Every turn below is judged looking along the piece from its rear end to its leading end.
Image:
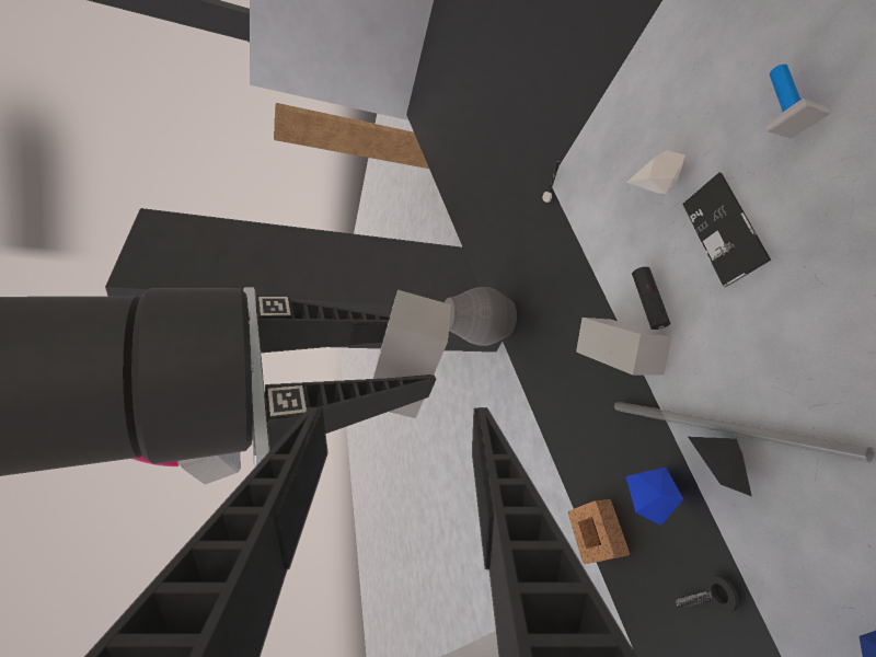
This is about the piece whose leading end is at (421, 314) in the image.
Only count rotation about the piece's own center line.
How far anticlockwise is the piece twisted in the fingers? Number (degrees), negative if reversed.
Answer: 25
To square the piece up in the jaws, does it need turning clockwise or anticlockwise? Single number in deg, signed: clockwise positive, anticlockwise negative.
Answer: 25
